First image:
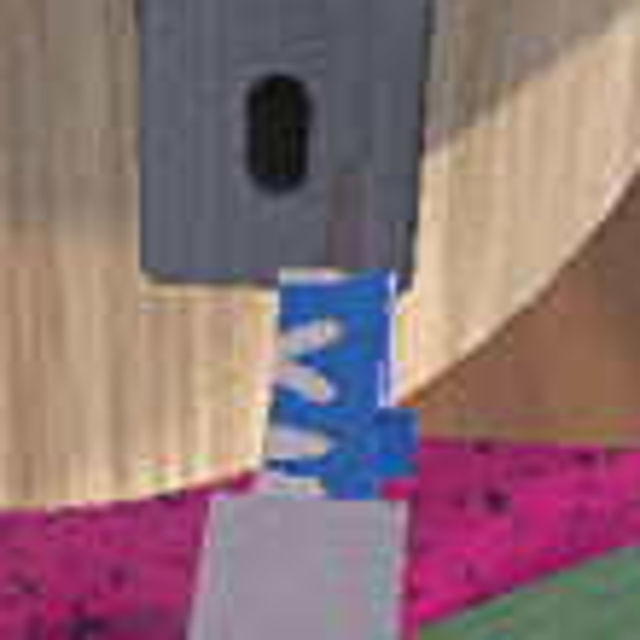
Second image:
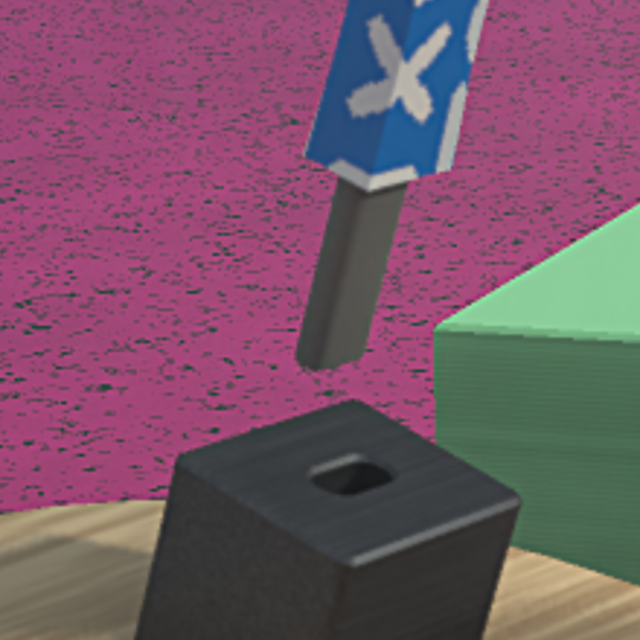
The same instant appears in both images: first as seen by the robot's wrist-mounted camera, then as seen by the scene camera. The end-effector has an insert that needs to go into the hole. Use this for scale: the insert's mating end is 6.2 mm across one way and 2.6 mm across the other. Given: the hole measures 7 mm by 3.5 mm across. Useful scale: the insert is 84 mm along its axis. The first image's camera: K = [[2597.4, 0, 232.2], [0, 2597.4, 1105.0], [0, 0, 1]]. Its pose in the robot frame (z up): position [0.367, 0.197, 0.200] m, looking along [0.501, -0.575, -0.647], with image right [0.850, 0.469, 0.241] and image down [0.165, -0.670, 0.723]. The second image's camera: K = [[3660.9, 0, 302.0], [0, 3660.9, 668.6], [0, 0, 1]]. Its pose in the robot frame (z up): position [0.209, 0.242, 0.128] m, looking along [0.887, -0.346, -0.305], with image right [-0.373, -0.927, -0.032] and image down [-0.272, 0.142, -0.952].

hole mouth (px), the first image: (279, 136)
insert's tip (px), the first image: (351, 206)
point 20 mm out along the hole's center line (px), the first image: (250, 324)
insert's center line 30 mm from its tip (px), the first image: (315, 525)
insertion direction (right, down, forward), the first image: [0.09, -0.74, 0.67]
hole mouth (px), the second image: (352, 474)
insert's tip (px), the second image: (328, 357)
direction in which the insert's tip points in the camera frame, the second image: [-0.22, 0.84, 0.49]
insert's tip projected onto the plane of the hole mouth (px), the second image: (306, 444)
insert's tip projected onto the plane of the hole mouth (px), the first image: (358, 145)
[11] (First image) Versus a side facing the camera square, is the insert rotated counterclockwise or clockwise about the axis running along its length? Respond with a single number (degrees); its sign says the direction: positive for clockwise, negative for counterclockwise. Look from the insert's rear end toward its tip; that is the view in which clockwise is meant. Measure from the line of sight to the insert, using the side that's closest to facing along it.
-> -4
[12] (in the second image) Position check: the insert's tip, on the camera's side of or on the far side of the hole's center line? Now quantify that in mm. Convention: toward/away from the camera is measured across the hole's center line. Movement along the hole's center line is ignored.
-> far side, 2.8 mm
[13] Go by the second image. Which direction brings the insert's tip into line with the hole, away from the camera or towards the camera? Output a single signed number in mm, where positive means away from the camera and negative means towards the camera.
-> -2.8
